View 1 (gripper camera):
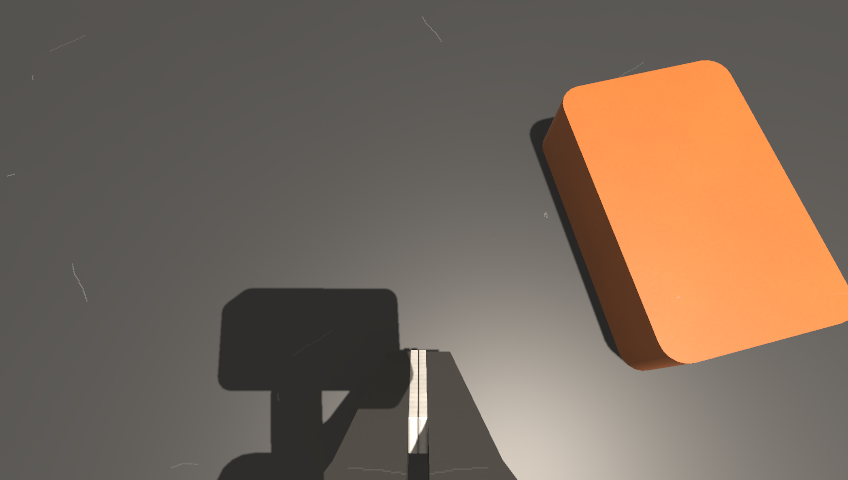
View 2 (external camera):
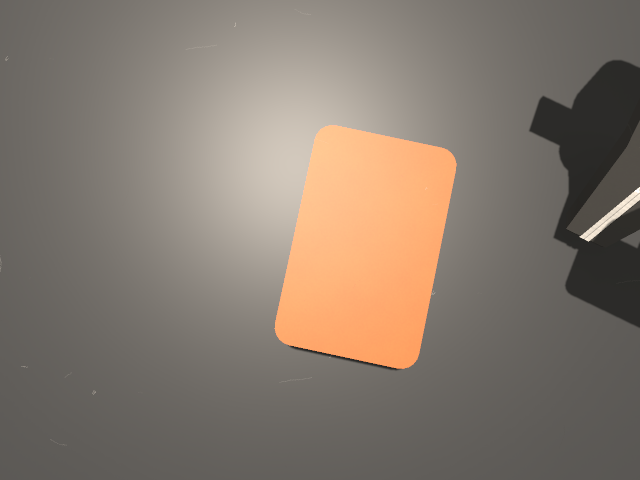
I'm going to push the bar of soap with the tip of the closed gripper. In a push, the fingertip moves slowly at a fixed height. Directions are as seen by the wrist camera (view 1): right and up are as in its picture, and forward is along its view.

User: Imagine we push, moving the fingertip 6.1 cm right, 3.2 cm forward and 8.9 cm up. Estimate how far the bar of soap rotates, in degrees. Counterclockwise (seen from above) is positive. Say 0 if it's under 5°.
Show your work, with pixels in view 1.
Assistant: The push goes from (418, 364) to (590, 93).
In view 1, it goes mostly up.
The center of mass is at (675, 211). Projected to the push's height, it's at (670, 215).
The push's line passes left of the center of mass.
Pushing up, left of the center of mass, turns it clockwise.
Answer: -29
